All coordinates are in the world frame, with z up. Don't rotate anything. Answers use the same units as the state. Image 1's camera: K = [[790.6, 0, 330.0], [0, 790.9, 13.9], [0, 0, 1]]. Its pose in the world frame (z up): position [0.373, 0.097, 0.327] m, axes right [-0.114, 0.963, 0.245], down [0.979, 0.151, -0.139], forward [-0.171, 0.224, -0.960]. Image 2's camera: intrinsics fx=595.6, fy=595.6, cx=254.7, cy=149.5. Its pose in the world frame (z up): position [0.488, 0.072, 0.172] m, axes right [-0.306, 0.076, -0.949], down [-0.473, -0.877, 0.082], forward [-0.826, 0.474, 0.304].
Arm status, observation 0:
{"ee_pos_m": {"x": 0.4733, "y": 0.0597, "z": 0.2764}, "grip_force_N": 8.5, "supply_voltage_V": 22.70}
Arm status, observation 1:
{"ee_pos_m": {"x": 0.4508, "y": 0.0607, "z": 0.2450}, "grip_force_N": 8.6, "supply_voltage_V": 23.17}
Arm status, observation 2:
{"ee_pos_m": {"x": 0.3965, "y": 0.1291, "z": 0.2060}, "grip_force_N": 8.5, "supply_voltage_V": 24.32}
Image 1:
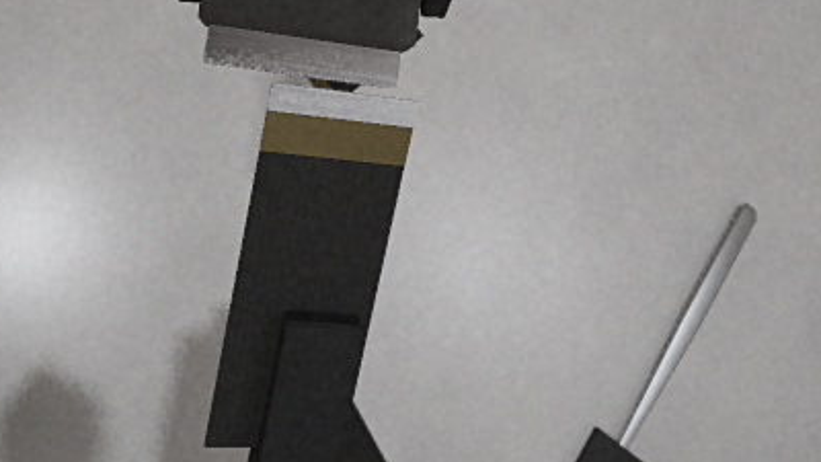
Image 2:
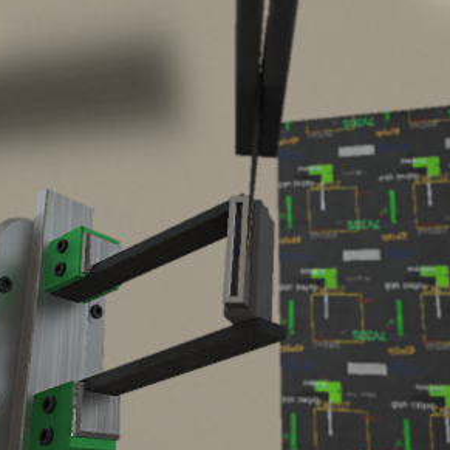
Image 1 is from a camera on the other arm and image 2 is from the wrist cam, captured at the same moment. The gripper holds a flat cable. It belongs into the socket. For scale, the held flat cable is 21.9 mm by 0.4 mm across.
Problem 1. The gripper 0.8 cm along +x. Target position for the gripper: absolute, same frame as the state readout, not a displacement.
{"x": 0.4045, "y": 0.1291, "z": 0.2060}
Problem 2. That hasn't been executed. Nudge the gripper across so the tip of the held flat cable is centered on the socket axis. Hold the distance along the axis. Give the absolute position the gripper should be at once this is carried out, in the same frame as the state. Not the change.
{"x": 0.3967, "y": 0.1213, "z": 0.2093}
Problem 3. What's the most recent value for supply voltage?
24.32 V
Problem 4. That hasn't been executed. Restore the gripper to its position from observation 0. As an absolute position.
{"x": 0.4733, "y": 0.0597, "z": 0.2764}
